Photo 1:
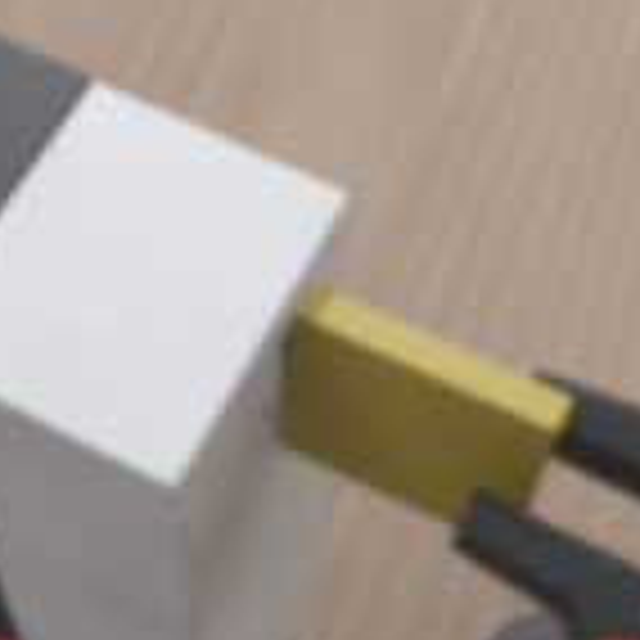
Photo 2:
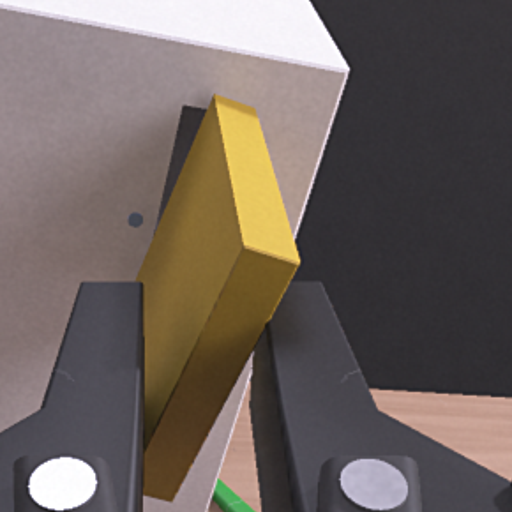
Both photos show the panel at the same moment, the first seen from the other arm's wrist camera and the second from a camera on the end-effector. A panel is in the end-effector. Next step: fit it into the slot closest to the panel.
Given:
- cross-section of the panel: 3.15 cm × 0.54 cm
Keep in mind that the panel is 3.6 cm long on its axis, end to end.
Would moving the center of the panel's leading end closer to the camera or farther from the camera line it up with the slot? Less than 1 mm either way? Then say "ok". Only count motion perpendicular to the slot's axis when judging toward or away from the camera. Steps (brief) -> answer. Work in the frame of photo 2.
Photo 2: leading end at (187, 208), slot at (183, 227)
Photo 1: leading end at (292, 366), slot at (291, 375)
Let g be the gap along the axis, d the offset away from photo 2's camera, and s the offset to the right in photo 2
s ≈ 0.7 mm
In photo 2 it looks -2.4 mm out along the axis: 0.49 g + 0.87 d - 0.01 s = -2.4
In photo 1 it looks -0.4 mm out along the axis: 0.98 g + 0.19 d + 0.02 s = -0.4
Solving: g = 0.1 mm, d = -2.8 mm
=> Farther
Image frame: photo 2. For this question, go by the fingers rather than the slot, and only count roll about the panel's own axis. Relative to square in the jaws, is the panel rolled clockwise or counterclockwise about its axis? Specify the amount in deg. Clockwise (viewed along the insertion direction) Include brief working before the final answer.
Across its leading end, its midline runs from (167, 202) to (206, 214)
Square in the fingers, that would run from (166, 208) to (207, 208)
So it's rolled about 20° clockwise
=> 20° clockwise
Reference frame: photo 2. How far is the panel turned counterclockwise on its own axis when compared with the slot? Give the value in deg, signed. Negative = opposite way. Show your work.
Across its leading end, its midline runs from (167, 202) to (206, 214)
Matched to the slot, that would run from (166, 204) to (207, 211)
So it's rolled about 9° clockwise
=> -9
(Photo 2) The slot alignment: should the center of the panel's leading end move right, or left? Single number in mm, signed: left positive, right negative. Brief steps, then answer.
Leading end at (187, 208), slot at (183, 227)
Gap along the axis ≈ 0.1 mm
Pushed straight in, it lands at (187, 207)
Its miss has a component of 5.7 px right
Scale that way ≈ 7.65 px/mm
Offset = 5.7 / 7.65 = 0.7 mm
=> 0.7
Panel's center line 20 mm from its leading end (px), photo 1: (427, 429)
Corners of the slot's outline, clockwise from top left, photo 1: (306, 295), (301, 406), (278, 447), (279, 339)
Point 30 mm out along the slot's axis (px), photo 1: (493, 468)
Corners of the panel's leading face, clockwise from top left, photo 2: (213, 92), (254, 107), (164, 308), (127, 297)
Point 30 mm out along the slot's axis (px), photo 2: (195, 369)
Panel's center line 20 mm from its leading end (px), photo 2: (195, 293)
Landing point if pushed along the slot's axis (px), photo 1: (291, 366)
